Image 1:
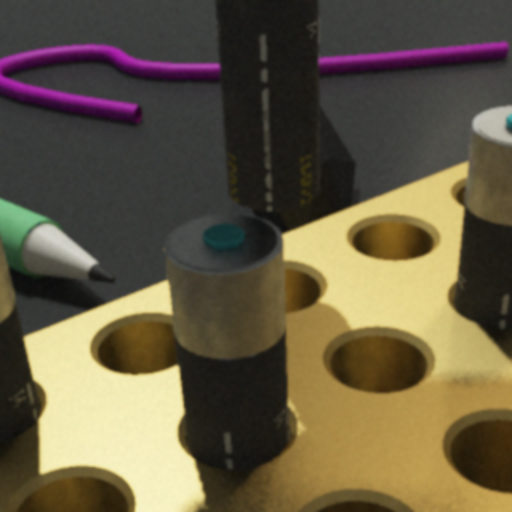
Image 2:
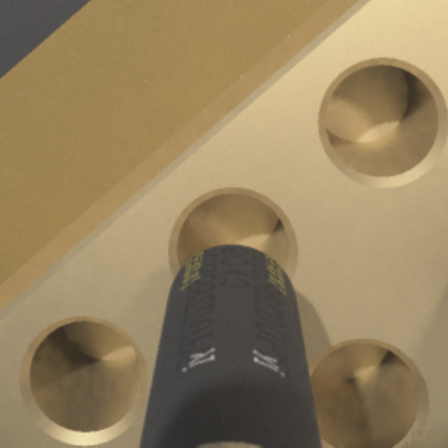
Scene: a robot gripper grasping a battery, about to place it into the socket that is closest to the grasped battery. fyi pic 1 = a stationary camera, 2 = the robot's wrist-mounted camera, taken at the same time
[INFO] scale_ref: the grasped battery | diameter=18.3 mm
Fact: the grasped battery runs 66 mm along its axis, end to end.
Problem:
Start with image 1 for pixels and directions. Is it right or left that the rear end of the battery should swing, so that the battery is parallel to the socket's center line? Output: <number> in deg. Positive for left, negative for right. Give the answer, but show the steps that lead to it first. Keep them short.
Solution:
Leading end at (273, 190)
30 mm back along its center line: (268, 39)
If it were straight, that would be at (268, 39)
The difference has a component of 0.0 px right
At about 5.55 px/mm, that's 0.0 / 5.55 = 0.0 mm
Its rear end leans asin(0.0 / 30) = 0° that way
Final answer: 0

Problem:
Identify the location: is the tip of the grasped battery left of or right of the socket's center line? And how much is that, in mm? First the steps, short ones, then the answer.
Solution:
Leading end at (273, 190), socket at (277, 285)
Gap along the axis ≈ 22.4 mm
Pushed straight in, it lands at (277, 285)
Its miss has a component of 0.2 px left
Scale that way ≈ 4.69 px/mm
Offset = 0.2 / 4.69 = 0.0 mm
Final answer: 0.0 mm

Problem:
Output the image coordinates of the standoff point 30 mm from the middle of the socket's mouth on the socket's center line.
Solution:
(272, 155)

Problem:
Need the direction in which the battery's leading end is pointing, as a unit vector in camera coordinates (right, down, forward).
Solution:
[0.03, 0.78, 0.62]

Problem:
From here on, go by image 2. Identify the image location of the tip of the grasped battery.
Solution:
(232, 308)

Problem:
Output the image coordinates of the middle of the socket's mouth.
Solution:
(232, 252)

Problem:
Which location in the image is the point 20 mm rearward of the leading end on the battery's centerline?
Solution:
(231, 378)

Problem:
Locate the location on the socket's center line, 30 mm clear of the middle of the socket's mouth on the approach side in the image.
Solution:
(232, 332)

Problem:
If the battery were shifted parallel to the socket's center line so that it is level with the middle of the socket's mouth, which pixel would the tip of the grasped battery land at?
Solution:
(232, 252)
